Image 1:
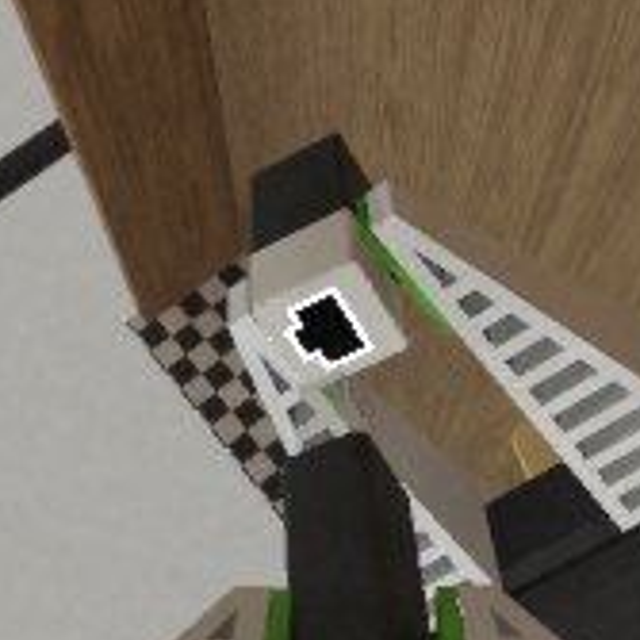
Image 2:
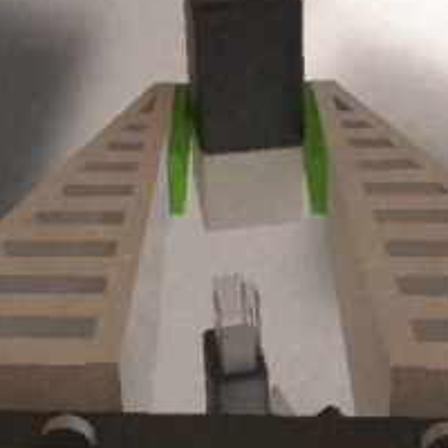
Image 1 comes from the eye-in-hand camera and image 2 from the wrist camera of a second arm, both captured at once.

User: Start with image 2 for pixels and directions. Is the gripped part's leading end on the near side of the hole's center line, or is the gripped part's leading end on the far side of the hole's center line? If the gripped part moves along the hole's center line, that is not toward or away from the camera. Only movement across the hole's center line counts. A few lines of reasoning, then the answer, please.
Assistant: Image 2: leading end at (231, 293), hole at (246, 196)
Image 1: leading end at (338, 406), hole at (330, 329)
Let g be the gap along the axis, d the offset away from image 2's camera, and s the offset to the right in image 2
s ≈ -3.7 mm
In image 2 it looks 19.5 mm out along the axis: 0.81 g - 0.59 d - 0.01 s = 19.5
In image 1 it looks 0.0 mm across the axis (right is positive): -0.53 d - 0.85 s = 0.0
Solving: g = 28.4 mm, d = 5.9 mm
So: far side
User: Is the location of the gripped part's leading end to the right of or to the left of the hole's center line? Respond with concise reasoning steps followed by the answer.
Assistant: Leading end at (231, 293), hole at (246, 196)
Gap along the axis ≈ 28.2 mm
Pushed straight in, it lands at (227, 178)
Its miss has a component of 18.5 px left
Scale that way ≈ 5.05 px/mm
Offset = 18.5 / 5.05 = 3.7 mm
So: left
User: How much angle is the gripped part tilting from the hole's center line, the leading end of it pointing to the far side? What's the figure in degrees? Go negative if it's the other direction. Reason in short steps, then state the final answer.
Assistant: Leading end at (231, 293)
30 mm back along its center line: (236, 405)
If it were straight, that would be at (236, 403)
The difference has a component of 1.9 px to the near side
At about 3.95 px/mm, that's 1.9 / 3.95 = 0.5 mm
Its tail end leans asin(0.5 / 30) = 1° that way, so its leading end points to the far side
So: 1
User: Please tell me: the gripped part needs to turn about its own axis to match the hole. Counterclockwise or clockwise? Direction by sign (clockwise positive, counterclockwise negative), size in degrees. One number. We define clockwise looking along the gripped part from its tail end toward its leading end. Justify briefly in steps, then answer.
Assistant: Across its leading end, its midline runs from (211, 296) to (252, 290)
Matched to the hole, that would run from (211, 295) to (252, 291)
So it's rolled about 2° clockwise
So: -2
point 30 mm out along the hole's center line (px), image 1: (342, 452)
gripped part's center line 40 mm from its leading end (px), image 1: (361, 630)
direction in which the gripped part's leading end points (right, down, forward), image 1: [-0.02, -0.60, 0.80]
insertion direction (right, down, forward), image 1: [-0.01, -0.59, 0.81]
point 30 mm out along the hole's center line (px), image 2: (250, 321)
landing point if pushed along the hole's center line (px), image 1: (327, 293)
